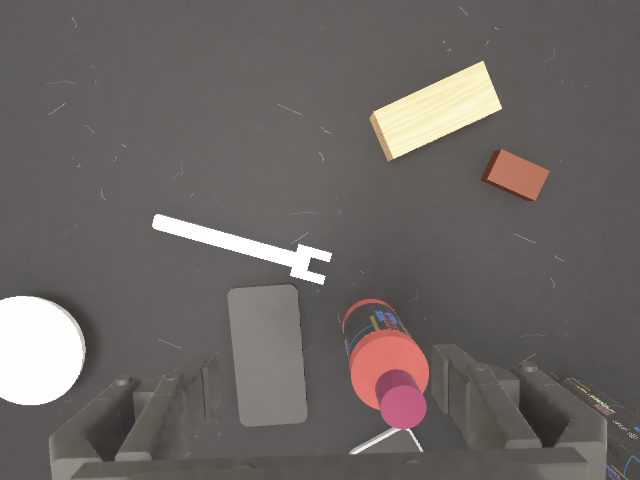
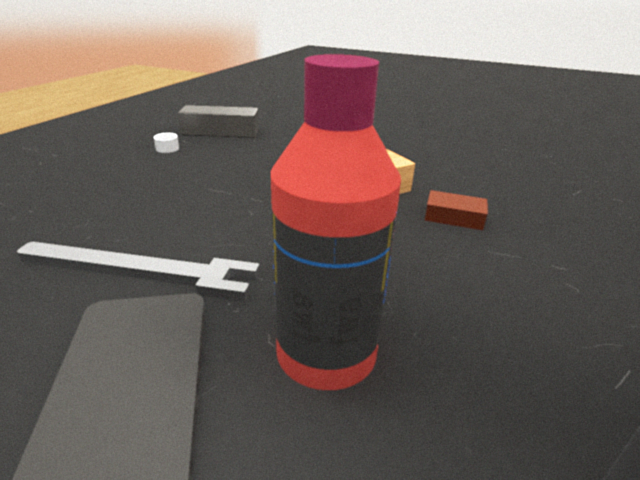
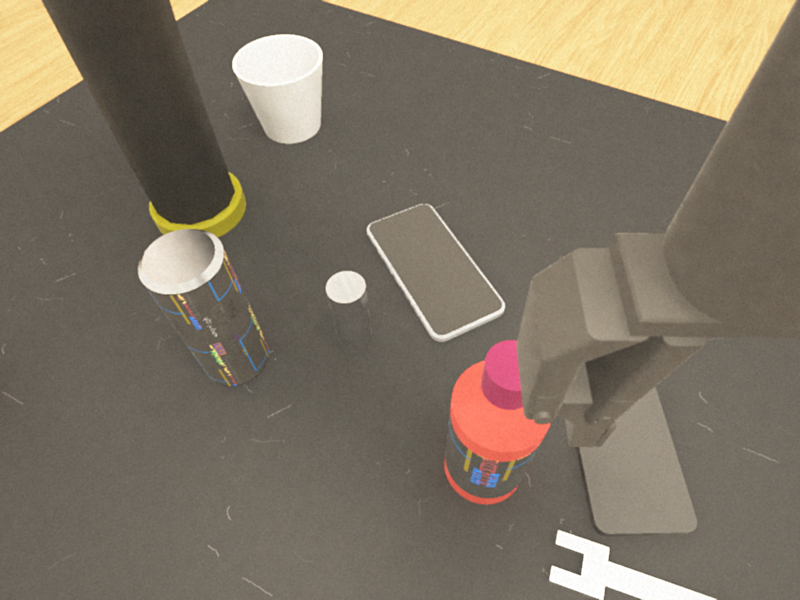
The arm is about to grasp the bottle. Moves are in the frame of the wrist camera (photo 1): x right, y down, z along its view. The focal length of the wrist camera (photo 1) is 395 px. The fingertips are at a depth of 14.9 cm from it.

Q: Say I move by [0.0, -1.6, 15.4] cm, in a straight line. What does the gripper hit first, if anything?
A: Nothing

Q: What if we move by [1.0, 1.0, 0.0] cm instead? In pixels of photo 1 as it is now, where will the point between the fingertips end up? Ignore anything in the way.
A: [351, 398]

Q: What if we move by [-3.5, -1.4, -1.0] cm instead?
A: [227, 341]

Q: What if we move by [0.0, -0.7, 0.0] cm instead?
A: [325, 354]

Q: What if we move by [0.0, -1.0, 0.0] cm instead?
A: [325, 345]

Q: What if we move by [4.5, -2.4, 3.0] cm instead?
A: [422, 296]

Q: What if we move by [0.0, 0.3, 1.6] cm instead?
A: [324, 368]

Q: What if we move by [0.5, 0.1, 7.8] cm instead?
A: [332, 328]
